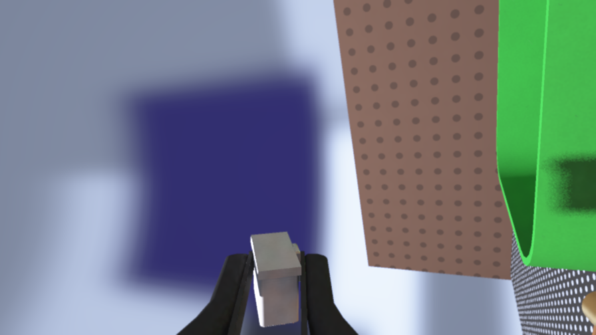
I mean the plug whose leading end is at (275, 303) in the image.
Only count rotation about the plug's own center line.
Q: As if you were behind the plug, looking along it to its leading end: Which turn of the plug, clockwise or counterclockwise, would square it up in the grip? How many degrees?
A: 12° clockwise
